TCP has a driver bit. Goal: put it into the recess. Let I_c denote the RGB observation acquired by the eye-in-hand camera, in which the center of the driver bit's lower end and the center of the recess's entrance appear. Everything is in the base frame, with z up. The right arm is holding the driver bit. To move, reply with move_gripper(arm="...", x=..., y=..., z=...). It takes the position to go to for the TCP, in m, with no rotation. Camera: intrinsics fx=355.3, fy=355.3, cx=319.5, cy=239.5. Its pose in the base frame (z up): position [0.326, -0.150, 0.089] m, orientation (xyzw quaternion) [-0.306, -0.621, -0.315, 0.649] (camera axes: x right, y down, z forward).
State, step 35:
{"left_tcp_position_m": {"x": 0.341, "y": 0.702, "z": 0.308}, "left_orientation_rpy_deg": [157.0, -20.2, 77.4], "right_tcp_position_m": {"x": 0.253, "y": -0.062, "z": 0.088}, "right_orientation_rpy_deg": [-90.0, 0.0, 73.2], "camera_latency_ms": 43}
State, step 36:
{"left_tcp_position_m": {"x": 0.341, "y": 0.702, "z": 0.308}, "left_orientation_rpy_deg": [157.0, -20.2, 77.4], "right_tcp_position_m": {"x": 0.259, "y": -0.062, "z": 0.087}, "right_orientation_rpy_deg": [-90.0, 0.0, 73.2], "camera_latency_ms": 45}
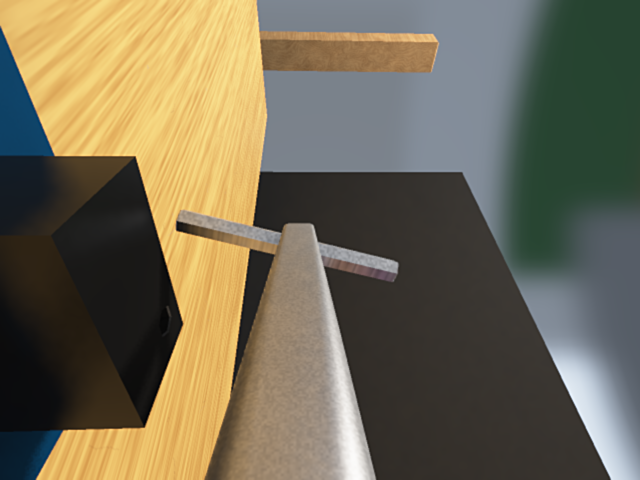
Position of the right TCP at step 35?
{"x": 0.253, "y": -0.062, "z": 0.088}

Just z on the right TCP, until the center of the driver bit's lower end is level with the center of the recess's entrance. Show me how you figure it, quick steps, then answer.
Now at {"x": 0.259, "y": -0.062, "z": 0.087}
Move by {"x": 0.000, "y": 0.000, "z": -0.004}
x: 0.259 + 0.000 = 0.259
y: -0.062 + 0.000 = -0.062
z: 0.087 - 0.004 = 0.083
So: move_gripper(arm="right", x=0.259, y=-0.062, z=0.083)

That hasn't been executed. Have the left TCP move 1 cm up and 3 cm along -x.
move_gripper(arm="left", x=0.311, y=0.702, z=0.318)
